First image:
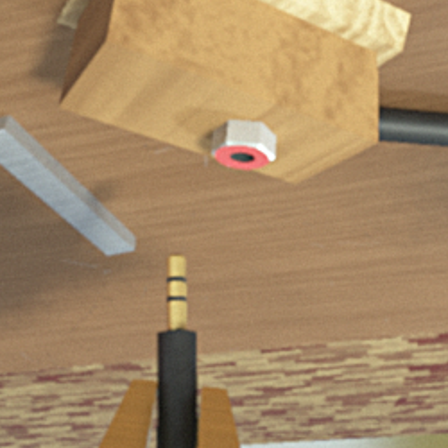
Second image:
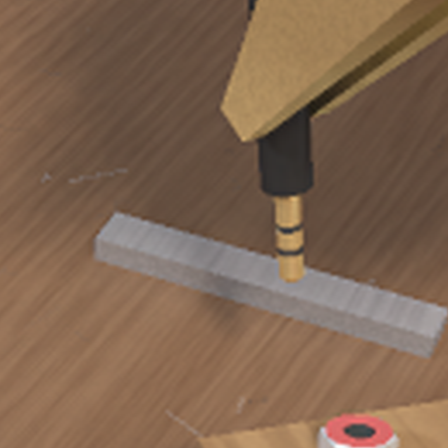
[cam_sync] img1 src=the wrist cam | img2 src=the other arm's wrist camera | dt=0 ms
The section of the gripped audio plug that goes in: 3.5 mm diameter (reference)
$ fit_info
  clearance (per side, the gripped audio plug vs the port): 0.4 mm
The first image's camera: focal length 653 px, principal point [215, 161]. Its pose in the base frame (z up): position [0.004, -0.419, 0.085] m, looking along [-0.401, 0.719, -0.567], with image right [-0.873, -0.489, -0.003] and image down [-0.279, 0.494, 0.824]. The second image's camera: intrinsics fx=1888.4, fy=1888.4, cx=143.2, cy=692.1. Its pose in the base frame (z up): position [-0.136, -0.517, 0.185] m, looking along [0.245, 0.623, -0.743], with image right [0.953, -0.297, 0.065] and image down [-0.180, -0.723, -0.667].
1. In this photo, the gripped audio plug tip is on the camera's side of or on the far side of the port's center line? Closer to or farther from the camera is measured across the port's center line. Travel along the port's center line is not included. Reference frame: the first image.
Far side
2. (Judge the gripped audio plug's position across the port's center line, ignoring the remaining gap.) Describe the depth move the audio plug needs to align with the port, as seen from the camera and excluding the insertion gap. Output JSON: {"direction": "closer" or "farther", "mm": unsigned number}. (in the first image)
{"direction": "closer", "mm": 21.8}
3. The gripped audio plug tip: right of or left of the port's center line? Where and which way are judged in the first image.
Left
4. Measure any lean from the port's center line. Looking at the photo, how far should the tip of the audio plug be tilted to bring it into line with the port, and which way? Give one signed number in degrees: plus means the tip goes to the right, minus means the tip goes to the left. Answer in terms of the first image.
8°
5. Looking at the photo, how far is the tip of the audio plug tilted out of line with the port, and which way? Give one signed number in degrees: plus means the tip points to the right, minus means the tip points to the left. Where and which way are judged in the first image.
-8°
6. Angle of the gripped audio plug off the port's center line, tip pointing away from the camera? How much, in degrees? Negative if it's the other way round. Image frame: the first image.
-1
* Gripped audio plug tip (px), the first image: [176, 255]
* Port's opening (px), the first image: [242, 157]
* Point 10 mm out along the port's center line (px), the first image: [237, 214]
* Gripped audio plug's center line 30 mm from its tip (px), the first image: [177, 430]
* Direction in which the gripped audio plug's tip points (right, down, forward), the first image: [-0.03, -0.92, 0.40]
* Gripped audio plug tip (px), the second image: [291, 278]
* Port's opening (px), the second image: [359, 431]
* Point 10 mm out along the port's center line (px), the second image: [364, 363]
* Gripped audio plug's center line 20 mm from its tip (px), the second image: [284, 142]
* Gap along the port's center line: 11.4 mm
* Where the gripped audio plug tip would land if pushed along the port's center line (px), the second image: [287, 352]
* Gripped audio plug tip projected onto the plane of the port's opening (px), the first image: [183, 198]
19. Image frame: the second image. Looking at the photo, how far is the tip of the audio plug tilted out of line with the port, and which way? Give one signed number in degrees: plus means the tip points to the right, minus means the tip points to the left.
5°
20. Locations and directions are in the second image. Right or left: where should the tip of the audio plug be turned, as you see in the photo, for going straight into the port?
left
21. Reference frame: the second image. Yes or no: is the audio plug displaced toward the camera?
No
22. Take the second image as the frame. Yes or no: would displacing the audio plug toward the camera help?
Yes
